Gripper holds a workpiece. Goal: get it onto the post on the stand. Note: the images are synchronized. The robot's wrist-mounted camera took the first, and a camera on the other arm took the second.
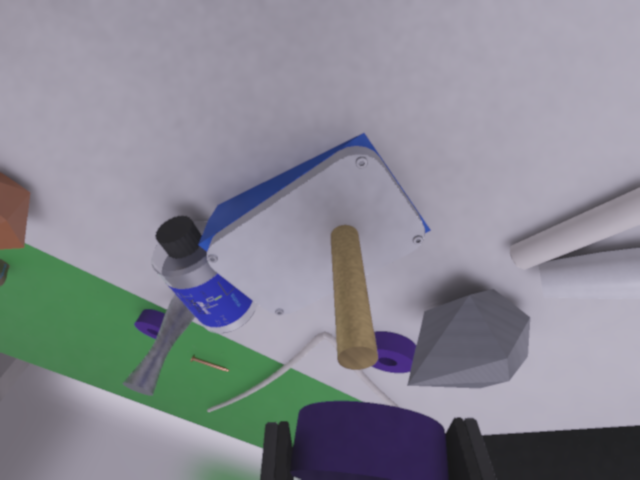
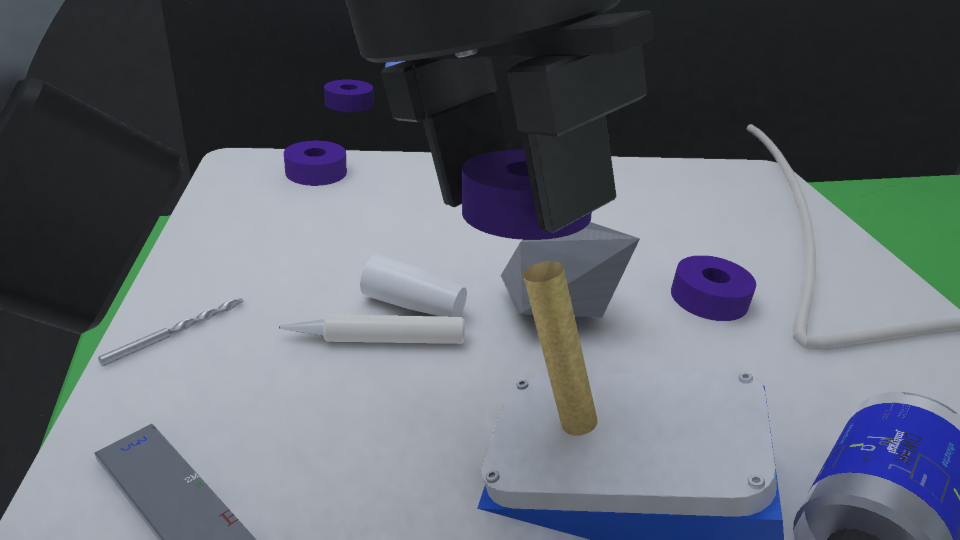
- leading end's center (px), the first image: (369, 422)
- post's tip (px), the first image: (357, 358)
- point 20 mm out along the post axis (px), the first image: (364, 426)
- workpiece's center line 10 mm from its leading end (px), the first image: (367, 467)
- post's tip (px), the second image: (543, 271)
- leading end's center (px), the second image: (526, 214)
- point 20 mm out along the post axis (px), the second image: (529, 211)
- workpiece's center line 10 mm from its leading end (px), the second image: (527, 181)
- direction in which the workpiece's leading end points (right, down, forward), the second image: [-0.01, 0.89, 0.45]
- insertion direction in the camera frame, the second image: [0.25, 0.86, 0.45]
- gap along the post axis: 19.1 mm
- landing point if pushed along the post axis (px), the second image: (540, 270)
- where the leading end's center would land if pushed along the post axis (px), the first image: (361, 358)

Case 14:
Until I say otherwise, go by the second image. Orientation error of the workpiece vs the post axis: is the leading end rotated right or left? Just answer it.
left

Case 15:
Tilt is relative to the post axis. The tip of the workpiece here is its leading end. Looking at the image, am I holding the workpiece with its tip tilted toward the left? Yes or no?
Yes

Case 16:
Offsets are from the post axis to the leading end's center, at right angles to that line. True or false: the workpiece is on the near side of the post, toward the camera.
False

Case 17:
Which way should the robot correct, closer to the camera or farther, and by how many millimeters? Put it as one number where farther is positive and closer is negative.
-0.8 mm

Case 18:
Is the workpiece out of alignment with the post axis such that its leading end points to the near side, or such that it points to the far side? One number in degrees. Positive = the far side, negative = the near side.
0
